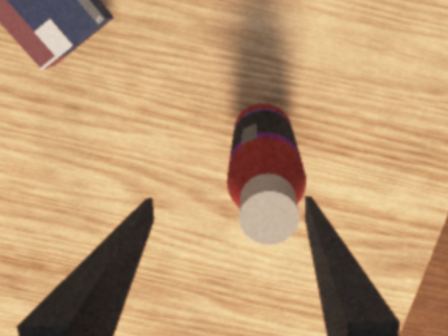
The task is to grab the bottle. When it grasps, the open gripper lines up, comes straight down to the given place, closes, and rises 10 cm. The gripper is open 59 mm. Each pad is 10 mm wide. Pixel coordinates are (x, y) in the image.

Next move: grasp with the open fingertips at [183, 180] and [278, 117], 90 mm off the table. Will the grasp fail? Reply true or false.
true
